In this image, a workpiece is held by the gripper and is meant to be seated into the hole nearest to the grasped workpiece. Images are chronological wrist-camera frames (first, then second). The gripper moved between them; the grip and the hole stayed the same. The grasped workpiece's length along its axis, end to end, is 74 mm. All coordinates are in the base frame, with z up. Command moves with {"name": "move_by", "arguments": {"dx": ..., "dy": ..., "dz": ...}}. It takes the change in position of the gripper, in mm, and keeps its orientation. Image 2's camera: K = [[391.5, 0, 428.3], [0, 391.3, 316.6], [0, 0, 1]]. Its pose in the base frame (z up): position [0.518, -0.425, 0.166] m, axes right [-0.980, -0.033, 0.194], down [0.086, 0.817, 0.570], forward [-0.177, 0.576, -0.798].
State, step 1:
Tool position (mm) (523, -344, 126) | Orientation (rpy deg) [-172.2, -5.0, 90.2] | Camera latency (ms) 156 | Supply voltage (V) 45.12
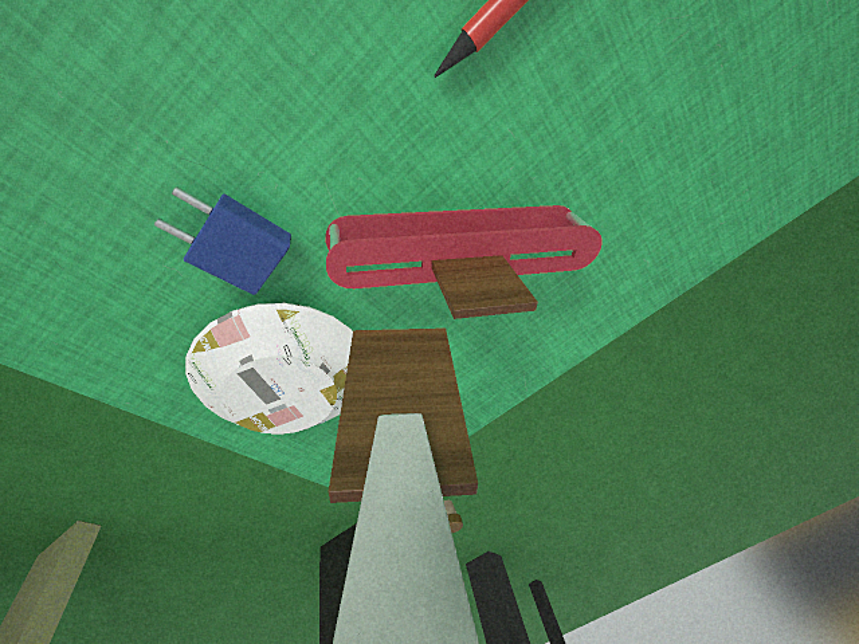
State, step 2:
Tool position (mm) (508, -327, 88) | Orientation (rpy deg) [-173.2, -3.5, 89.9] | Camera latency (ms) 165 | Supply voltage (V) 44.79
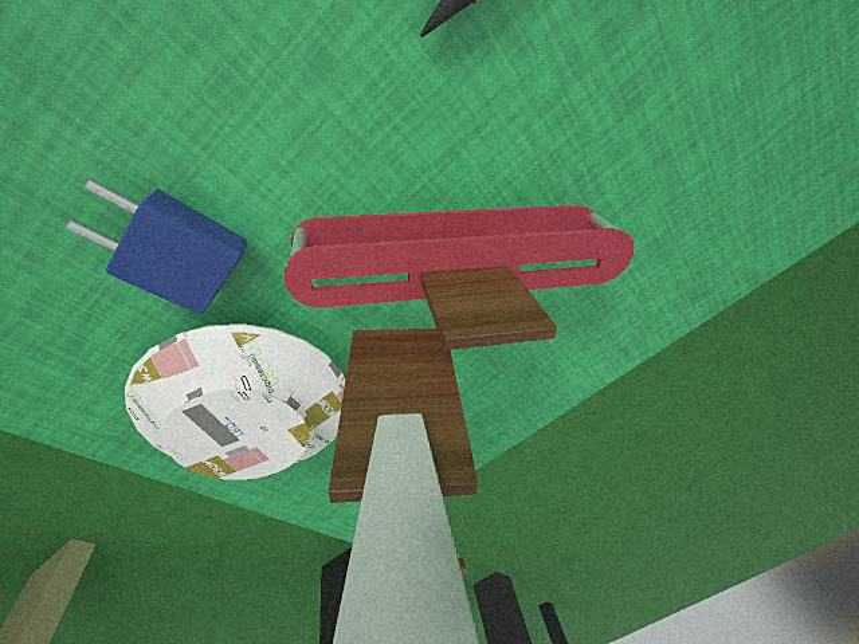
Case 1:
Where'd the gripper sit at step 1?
(523, -344, 126)

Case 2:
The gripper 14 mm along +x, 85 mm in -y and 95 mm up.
{"name": "move_by", "arguments": {"dx": 14, "dy": -85, "dz": 95}}

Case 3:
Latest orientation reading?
[-173.2, -3.5, 89.9]
